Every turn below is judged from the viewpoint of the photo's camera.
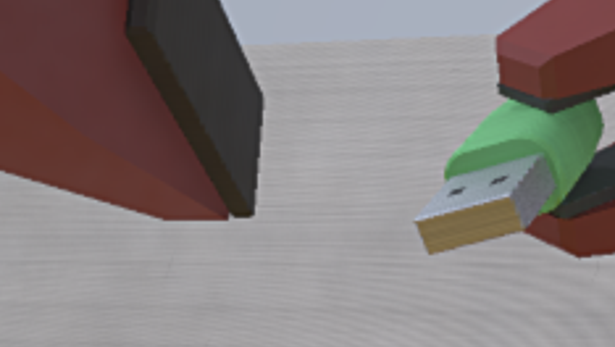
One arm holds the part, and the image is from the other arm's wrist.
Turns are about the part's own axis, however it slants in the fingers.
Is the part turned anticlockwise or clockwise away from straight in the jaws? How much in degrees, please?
Anticlockwise, 15°
